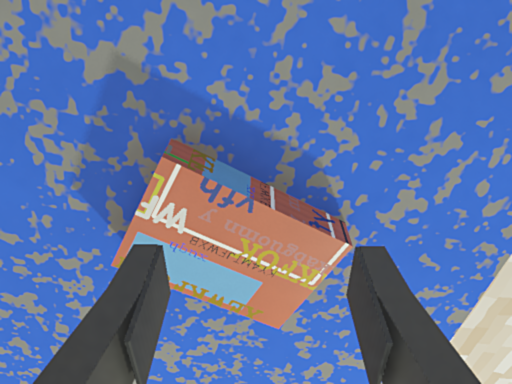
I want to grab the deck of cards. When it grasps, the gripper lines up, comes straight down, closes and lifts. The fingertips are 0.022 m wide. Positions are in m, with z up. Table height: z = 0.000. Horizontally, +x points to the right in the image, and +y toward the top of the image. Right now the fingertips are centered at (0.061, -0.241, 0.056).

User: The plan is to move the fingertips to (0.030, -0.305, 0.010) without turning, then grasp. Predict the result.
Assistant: A finger hits the deck of cards on the way in.
